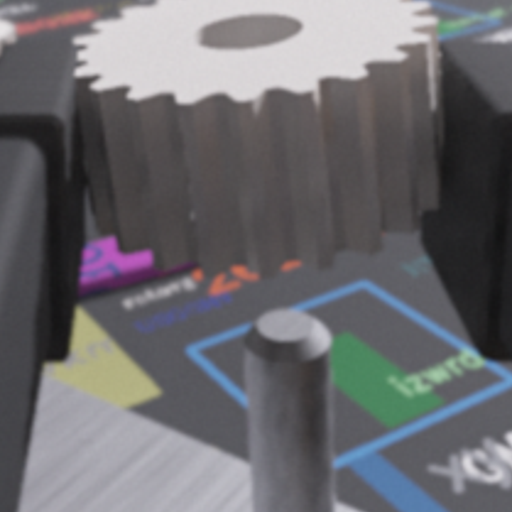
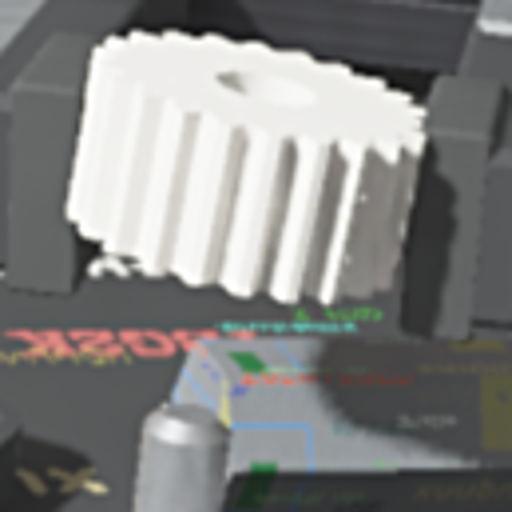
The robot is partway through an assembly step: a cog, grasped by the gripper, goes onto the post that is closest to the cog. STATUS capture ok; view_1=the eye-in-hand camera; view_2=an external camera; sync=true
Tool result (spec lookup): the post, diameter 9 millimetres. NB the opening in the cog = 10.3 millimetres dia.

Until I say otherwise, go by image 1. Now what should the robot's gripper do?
Swing the cog's top 4° right, pivoting on its leading end. Move the cog 1 mm right and 4 mm to the far side. Then push it straight on.
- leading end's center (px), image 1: (265, 184)
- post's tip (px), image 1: (286, 324)
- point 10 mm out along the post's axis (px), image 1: (282, 236)
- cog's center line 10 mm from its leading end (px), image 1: (254, 87)
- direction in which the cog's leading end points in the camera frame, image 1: [0.13, 0.95, 0.27]
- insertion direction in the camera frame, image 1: [0.07, 0.96, 0.26]
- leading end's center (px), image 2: (234, 239)
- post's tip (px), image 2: (189, 413)
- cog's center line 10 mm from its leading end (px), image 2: (253, 143)
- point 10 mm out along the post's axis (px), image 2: (201, 320)
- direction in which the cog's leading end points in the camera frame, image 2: [-0.21, 0.88, 0.43]
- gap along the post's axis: 18 mm
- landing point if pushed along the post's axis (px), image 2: (212, 403)
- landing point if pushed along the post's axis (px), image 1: (273, 347)
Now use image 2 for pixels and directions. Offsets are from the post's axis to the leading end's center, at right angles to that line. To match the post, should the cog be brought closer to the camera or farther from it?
Closer
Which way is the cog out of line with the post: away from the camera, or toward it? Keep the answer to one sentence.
It is out of line away from the camera.
